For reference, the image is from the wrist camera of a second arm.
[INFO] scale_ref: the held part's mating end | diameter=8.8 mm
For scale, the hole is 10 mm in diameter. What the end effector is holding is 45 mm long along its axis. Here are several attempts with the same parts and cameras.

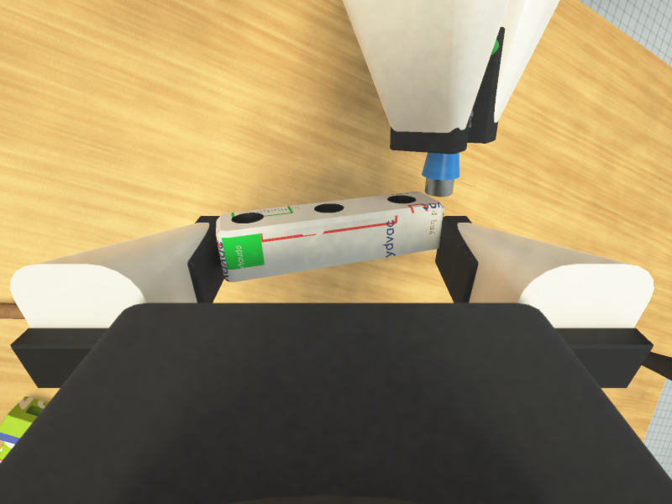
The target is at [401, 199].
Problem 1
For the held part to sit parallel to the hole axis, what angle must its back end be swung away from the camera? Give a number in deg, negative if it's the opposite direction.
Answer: 2
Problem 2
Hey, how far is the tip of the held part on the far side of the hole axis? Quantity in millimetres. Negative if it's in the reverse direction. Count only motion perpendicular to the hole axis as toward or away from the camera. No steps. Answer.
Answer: -5
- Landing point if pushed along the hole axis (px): [437, 205]
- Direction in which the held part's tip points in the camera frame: [0.02, 0.88, 0.47]
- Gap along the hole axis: 4 mm

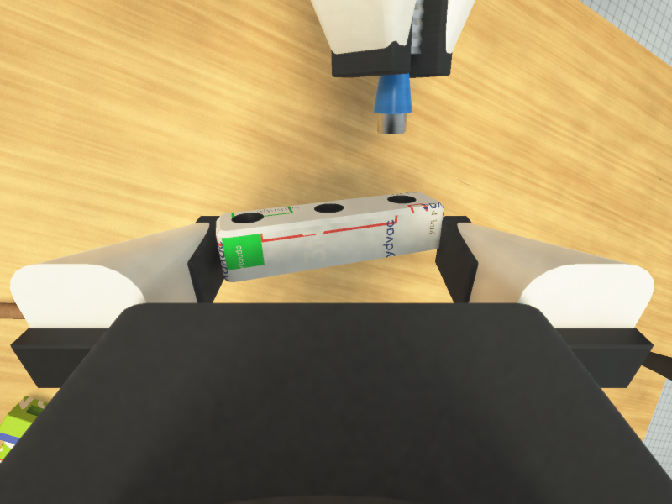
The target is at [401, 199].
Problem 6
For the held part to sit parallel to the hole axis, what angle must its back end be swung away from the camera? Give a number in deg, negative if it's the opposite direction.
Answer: 3
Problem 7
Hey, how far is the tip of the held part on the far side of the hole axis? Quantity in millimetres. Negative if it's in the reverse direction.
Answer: -7
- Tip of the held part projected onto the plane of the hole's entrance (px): [388, 204]
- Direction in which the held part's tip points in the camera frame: [0.03, 0.88, 0.47]
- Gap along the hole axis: 23 mm

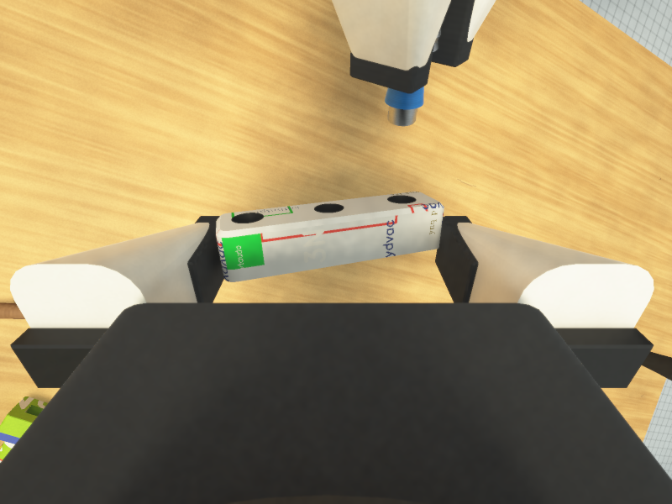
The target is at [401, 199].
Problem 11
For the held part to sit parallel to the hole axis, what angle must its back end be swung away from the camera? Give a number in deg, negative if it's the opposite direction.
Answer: 20
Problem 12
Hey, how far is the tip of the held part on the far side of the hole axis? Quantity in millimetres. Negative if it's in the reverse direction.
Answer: -2
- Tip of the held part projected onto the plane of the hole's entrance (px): [397, 201]
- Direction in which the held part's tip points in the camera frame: [0.00, 0.70, 0.71]
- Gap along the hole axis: 26 mm

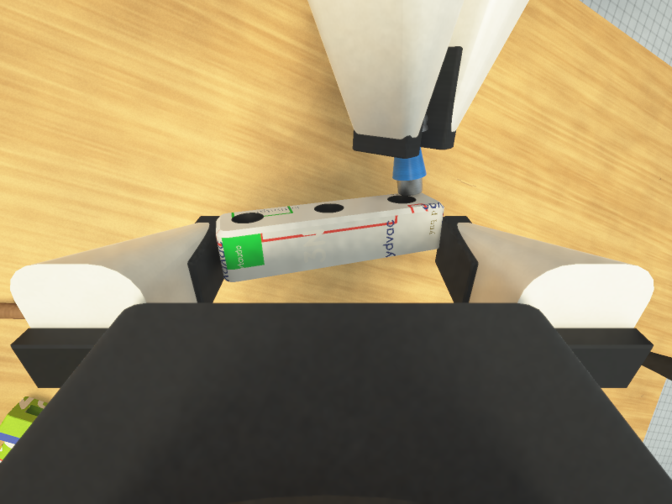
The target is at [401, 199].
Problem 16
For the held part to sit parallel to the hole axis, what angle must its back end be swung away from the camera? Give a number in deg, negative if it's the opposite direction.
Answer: 2
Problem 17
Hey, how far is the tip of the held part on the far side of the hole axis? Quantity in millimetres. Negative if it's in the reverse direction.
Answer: 4
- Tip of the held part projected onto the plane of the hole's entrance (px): [410, 196]
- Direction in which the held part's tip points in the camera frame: [0.16, 0.89, 0.43]
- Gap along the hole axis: 2 mm

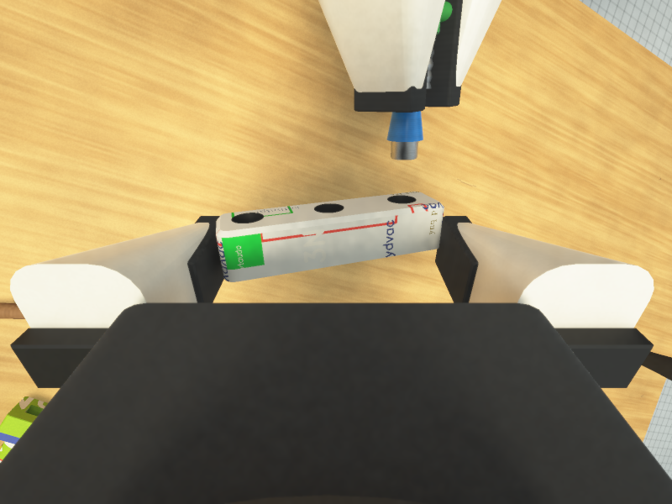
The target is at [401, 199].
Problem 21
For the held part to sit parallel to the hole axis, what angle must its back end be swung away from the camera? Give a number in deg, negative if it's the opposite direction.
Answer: 0
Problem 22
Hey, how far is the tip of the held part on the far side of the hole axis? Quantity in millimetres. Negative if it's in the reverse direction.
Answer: 0
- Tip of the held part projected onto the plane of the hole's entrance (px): [401, 199]
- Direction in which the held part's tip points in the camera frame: [0.03, 0.90, 0.43]
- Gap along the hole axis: 14 mm

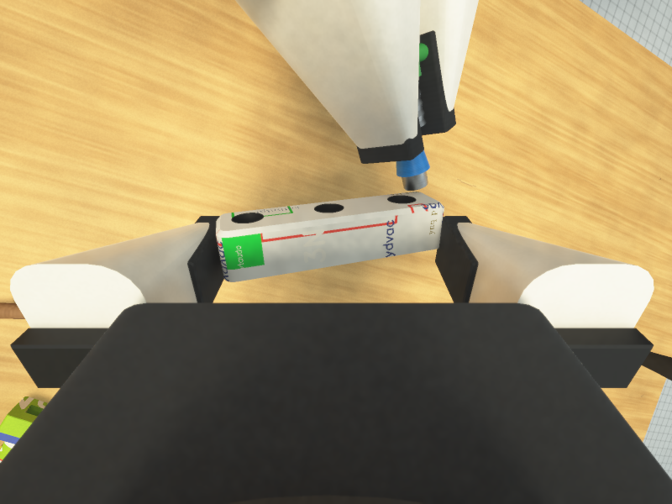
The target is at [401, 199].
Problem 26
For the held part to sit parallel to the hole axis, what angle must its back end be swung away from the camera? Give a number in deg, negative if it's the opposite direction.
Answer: 7
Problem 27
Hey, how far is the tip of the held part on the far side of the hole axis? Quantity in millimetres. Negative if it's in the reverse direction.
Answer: 6
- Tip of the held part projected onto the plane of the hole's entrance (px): [415, 194]
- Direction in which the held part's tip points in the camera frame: [0.29, 0.84, 0.46]
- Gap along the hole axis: 3 mm

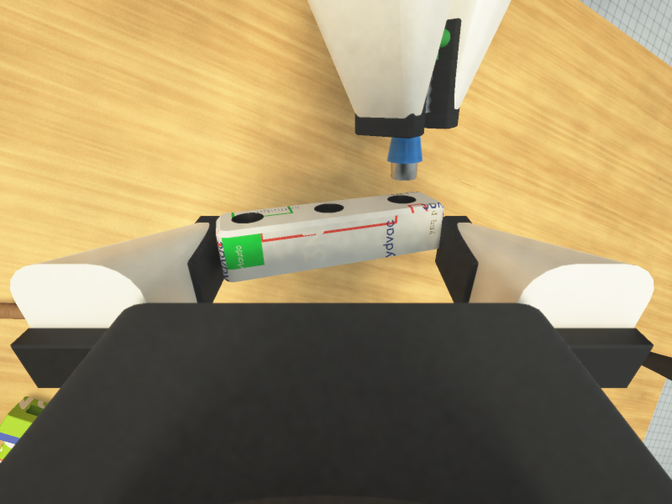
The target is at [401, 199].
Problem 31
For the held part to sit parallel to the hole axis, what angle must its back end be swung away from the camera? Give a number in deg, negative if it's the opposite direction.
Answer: 0
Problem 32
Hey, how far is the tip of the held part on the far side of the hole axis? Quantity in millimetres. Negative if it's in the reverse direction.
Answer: 0
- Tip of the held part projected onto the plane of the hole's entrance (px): [402, 199]
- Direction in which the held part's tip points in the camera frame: [0.03, 0.91, 0.42]
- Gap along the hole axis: 8 mm
